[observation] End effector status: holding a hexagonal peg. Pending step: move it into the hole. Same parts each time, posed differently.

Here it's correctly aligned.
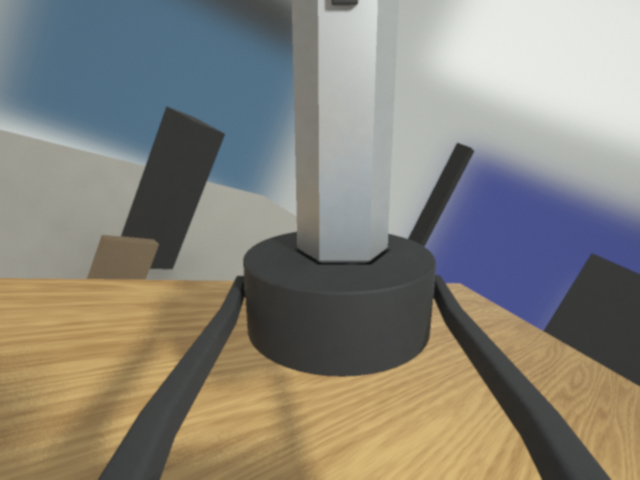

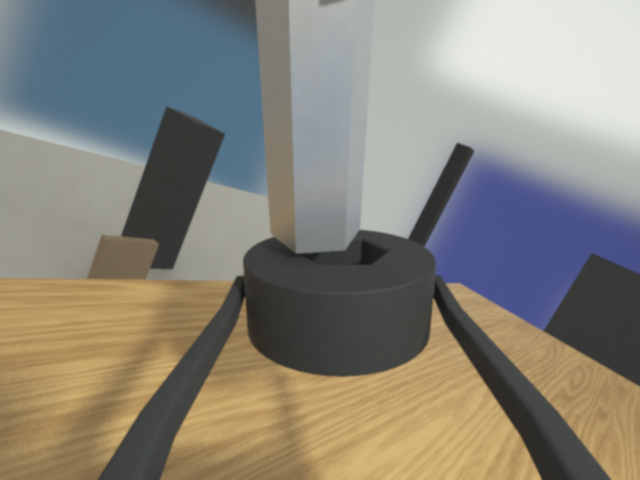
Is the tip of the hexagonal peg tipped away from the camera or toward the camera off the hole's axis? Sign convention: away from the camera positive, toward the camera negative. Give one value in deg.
13
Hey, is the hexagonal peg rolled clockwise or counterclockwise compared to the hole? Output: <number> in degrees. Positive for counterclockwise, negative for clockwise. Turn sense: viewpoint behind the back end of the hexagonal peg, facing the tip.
7
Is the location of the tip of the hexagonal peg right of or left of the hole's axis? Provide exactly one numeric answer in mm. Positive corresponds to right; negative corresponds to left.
-12
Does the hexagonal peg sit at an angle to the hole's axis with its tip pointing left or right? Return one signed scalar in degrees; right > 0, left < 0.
-1
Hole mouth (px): [342, 250]
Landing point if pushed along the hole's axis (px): [315, 248]

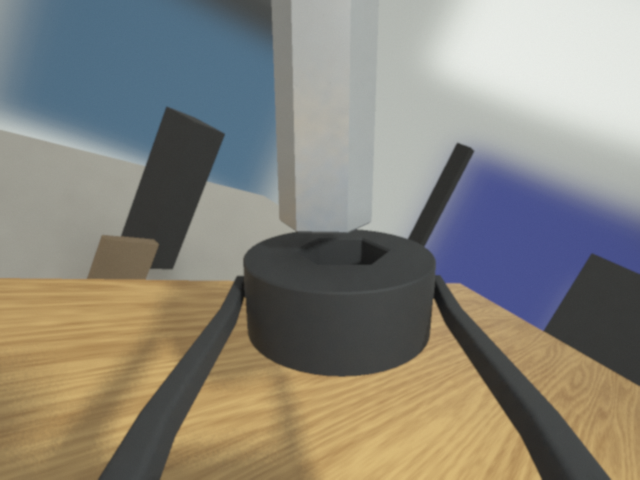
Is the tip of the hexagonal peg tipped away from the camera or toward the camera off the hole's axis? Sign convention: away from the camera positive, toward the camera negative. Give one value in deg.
0
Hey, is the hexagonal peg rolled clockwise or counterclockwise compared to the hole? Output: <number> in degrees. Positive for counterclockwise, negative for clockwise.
-5
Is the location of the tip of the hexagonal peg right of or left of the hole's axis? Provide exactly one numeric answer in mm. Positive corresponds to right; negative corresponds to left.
-8
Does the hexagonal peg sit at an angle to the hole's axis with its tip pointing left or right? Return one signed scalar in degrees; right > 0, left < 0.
0
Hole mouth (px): [342, 250]
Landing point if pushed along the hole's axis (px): [325, 250]

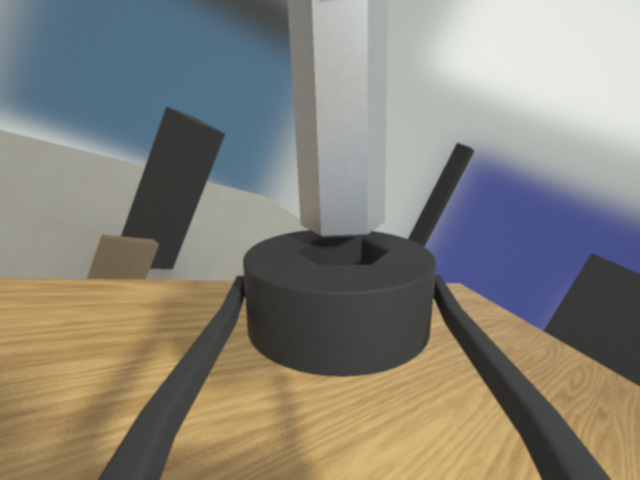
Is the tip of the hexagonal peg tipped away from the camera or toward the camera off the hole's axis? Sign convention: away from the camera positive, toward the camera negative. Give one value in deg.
2
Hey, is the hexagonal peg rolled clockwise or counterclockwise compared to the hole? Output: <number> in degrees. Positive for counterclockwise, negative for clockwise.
0
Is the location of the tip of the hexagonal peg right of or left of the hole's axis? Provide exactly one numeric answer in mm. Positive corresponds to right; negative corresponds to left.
0
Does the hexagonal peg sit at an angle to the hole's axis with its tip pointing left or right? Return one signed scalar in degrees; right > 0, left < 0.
2
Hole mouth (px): [342, 250]
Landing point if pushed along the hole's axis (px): [342, 239]
